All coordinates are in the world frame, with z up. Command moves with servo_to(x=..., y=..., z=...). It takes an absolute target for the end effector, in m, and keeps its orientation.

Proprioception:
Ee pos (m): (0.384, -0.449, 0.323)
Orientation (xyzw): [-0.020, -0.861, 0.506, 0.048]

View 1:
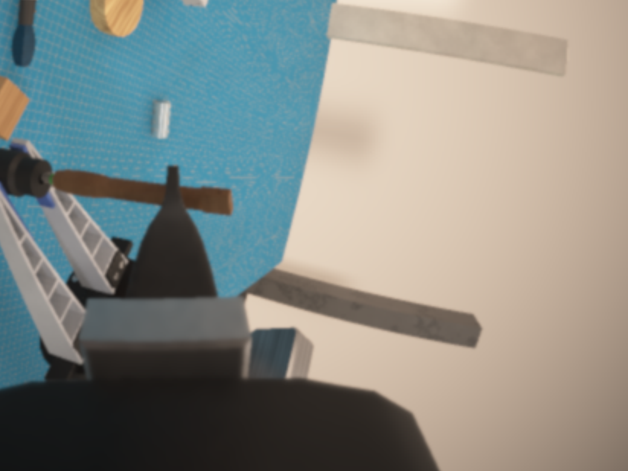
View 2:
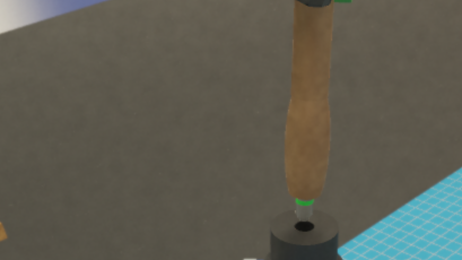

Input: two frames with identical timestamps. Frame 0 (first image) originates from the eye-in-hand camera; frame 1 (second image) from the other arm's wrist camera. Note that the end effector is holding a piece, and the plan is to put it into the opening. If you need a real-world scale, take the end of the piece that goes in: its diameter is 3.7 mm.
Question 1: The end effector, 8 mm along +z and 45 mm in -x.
servo_to(x=0.339, y=-0.449, z=0.331)
